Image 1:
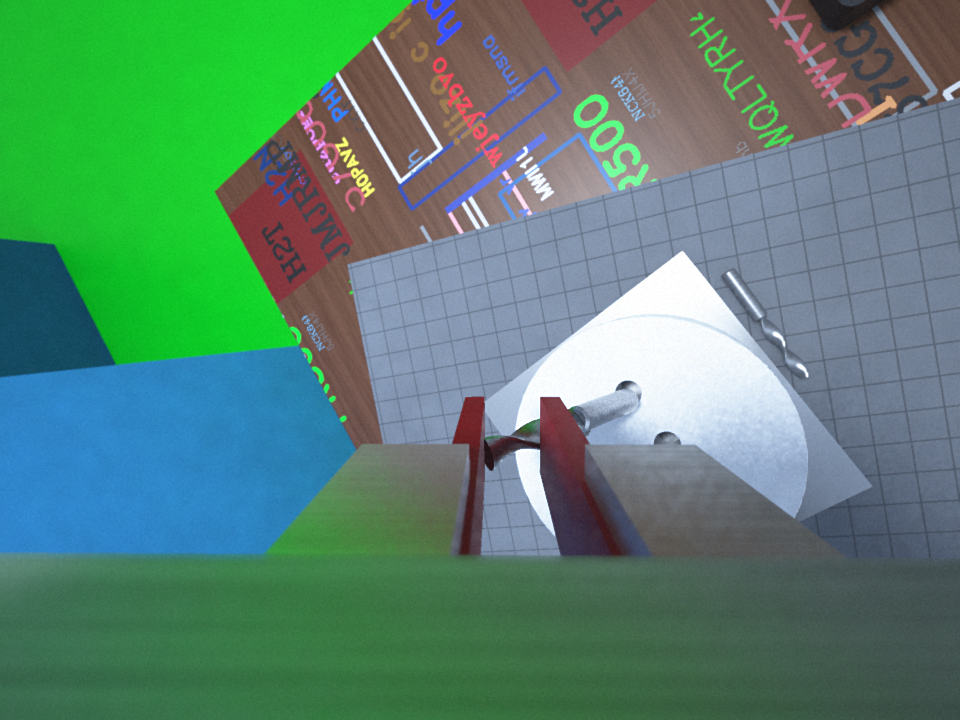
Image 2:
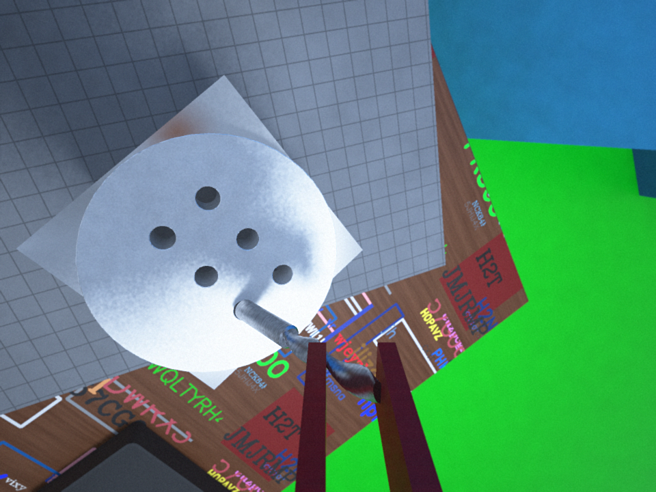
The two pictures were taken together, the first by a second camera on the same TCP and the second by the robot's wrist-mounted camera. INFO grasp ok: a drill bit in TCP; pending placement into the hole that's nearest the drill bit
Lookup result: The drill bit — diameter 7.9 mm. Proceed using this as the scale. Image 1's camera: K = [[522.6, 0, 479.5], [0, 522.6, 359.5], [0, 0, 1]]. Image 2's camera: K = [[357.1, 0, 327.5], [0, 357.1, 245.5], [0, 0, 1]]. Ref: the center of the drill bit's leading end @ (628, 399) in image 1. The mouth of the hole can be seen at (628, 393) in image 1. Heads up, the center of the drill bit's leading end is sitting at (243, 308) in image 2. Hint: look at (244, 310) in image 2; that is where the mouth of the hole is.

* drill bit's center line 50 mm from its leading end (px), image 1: (533, 436)
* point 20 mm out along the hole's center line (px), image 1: (619, 406)
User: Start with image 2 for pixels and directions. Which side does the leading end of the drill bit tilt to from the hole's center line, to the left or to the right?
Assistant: left
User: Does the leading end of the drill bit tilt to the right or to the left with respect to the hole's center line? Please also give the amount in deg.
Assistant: left, 21°
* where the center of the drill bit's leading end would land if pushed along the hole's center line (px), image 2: (242, 306)
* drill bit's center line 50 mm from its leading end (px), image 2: (331, 363)
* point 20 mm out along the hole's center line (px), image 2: (252, 335)
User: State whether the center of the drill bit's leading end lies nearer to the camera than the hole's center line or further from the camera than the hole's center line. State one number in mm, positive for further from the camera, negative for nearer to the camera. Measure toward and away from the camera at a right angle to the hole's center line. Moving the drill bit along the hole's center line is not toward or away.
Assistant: -1.9
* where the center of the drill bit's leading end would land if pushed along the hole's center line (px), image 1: (629, 398)
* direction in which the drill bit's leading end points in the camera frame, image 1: [0.69, -0.14, 0.71]
